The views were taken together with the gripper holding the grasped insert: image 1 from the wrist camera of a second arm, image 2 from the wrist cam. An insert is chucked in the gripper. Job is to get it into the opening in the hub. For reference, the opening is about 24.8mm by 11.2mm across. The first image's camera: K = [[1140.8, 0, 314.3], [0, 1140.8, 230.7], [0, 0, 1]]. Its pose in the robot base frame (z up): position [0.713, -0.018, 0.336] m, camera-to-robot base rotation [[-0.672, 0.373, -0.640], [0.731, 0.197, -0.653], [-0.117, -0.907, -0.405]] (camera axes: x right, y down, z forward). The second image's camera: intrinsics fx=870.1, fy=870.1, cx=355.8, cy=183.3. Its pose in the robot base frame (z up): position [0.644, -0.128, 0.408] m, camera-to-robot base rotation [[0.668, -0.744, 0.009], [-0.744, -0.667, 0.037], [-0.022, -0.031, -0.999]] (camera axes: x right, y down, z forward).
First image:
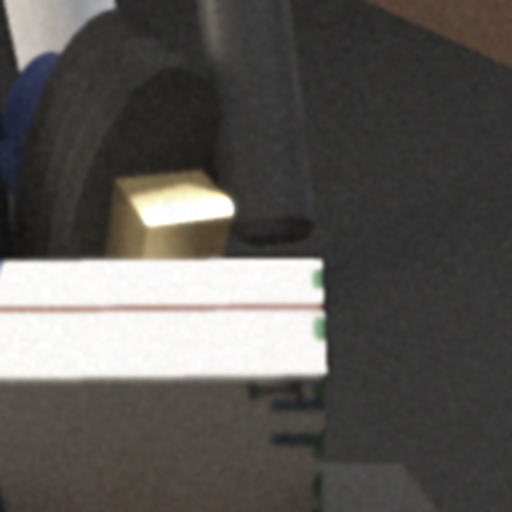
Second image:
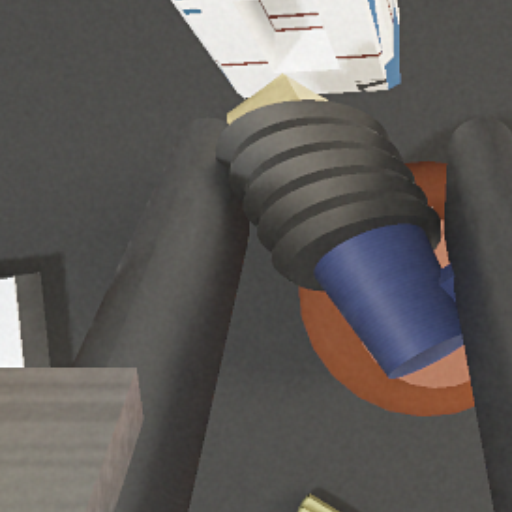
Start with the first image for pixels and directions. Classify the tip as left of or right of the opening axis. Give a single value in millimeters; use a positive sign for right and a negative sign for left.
0

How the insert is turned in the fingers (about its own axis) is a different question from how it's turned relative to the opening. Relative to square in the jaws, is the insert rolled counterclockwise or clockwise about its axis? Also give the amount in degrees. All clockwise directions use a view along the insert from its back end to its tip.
22.9° counterclockwise

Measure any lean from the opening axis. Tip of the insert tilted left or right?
Right

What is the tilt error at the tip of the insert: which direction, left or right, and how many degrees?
Right, 28.9°

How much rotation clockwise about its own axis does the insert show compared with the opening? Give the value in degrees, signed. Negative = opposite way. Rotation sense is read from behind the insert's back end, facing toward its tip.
-13.6

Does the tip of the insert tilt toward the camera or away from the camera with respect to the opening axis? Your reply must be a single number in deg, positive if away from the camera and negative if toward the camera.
-5.9

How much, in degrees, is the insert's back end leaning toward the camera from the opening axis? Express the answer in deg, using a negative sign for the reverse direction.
-5.9
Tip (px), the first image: (175, 306)
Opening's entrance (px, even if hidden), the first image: (166, 386)
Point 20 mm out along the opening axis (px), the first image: (179, 258)
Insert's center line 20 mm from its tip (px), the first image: (104, 212)
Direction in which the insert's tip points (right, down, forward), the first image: [0.51, 0.53, -0.68]
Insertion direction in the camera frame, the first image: [0.02, 0.63, -0.78]
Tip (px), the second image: (288, 111)
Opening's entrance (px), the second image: (290, 37)
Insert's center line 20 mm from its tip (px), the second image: (354, 223)
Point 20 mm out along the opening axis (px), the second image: (287, 162)
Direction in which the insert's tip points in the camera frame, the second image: [-0.49, -0.82, 0.30]
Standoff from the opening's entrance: 12 mm
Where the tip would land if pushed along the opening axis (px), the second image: (290, 38)
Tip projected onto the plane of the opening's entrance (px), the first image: (167, 387)
